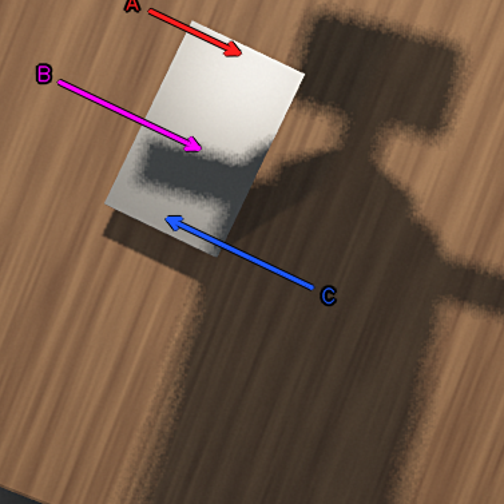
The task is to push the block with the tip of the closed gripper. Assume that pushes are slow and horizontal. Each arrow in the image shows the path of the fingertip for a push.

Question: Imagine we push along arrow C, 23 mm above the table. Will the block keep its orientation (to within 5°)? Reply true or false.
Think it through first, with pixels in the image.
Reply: The push goes from [311, 287] to [168, 219].
In the image, it goes mostly left.
The center of mass is at [203, 145].
The push's line passes below the center of mass.
Pushing left, below the center of mass, turns it clockwise.
Answer: false
